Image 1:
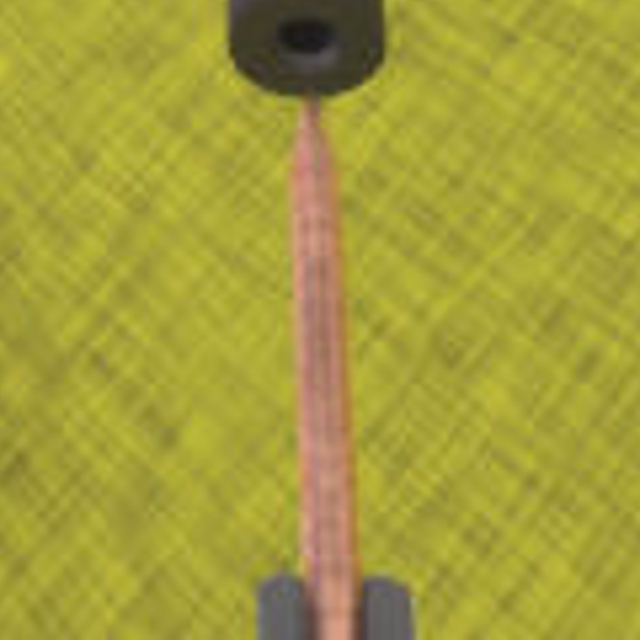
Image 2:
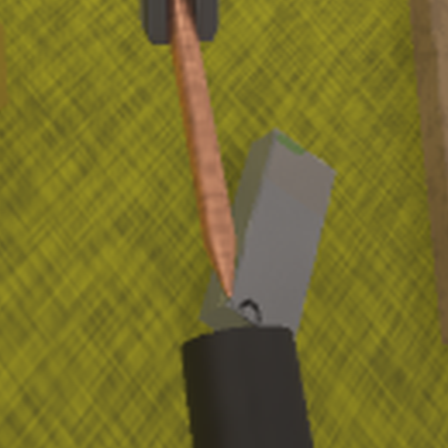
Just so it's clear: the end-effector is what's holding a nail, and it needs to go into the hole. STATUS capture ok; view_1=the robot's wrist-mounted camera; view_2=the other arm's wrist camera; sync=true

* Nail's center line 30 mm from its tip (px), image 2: (185, 50)
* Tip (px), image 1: (311, 95)
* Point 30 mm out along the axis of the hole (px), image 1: (324, 443)
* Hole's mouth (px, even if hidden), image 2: (237, 341)
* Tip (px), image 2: (229, 297)
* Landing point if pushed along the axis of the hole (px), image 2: (236, 341)
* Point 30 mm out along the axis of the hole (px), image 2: (196, 70)
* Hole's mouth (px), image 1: (307, 45)
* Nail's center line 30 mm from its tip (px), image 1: (331, 546)
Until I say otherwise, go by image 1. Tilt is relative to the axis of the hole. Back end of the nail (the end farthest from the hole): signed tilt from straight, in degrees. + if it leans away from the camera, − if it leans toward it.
8°
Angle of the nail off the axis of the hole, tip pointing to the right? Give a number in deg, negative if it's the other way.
0
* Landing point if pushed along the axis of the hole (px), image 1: (308, 45)
